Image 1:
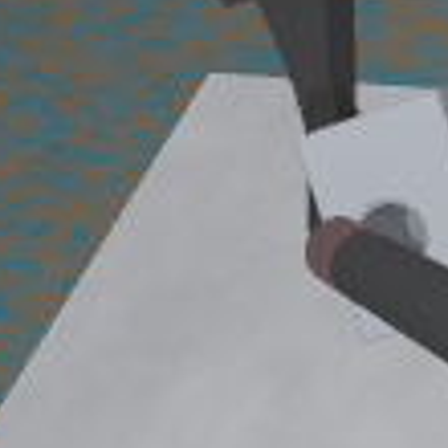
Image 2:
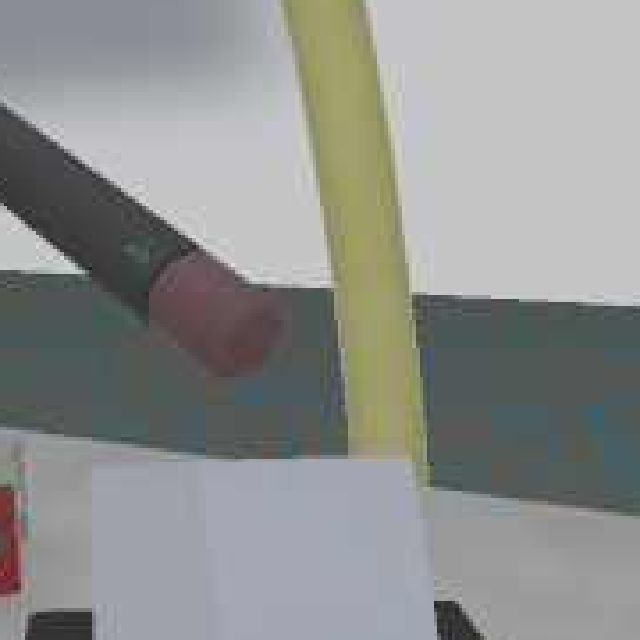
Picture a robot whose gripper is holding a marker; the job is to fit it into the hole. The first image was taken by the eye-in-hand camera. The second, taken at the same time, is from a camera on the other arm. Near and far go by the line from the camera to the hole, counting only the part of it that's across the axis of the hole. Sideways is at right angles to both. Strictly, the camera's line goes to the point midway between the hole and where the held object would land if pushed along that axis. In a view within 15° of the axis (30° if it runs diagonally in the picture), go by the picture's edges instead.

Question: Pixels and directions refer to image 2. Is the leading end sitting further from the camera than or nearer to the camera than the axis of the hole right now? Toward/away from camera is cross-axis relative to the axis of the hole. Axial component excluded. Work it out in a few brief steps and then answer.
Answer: Image 2: leading end at (250, 344), hole at (259, 541)
Image 1: leading end at (336, 249), hole at (389, 239)
Let g be the gap along the axis, d the offset away from image 2's camera, and s the offset to the right in image 2
s ≈ 1.0 mm
In image 2 it looks 23.9 mm out along the axis: 0.94 g - 0.33 d = 23.9
In image 1 it looks -2.5 mm across the axis (down is positive): 0.97 d - 0.24 s = -2.5
Solving: g = 24.6 mm, d = -2.3 mm
Answer: Nearer

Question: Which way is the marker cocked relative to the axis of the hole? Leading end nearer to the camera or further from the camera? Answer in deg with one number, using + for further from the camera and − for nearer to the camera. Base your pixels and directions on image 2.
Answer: -13

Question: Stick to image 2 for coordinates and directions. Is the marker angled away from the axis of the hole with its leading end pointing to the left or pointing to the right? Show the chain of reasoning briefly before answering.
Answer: Leading end at (250, 344)
50 mm back along its center line: (21, 169)
If it were straight, that would be at (223, 32)
The difference has a component of 215.0 px to the left
At about 6.97 px/mm, that's 215.0 / 6.97 = 30.8 mm
Its rear end leans asin(30.8 / 50) = 38° that way, so its leading end points to the right
Answer: Right

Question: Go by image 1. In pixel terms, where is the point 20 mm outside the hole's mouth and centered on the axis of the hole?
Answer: (353, 256)

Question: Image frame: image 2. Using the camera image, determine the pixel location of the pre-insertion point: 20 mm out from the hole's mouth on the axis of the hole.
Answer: (246, 386)

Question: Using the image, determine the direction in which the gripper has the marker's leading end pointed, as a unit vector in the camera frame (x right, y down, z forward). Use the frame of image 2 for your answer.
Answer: [0.57, 0.57, -0.59]

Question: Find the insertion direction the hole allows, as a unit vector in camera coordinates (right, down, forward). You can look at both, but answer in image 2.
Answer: [0.01, 0.91, -0.41]

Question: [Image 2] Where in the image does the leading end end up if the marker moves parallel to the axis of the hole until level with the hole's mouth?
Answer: (267, 533)

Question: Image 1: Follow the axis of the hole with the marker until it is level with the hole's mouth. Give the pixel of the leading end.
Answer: (382, 228)

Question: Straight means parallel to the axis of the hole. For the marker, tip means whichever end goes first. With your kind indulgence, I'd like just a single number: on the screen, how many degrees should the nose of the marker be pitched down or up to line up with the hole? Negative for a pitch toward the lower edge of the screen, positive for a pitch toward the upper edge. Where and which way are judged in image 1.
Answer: -19°

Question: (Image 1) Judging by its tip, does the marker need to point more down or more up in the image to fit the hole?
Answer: down

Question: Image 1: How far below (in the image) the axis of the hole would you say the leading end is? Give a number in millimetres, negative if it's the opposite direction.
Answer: -2.5

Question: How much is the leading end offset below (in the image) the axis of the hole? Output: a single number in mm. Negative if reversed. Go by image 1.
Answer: -2.5
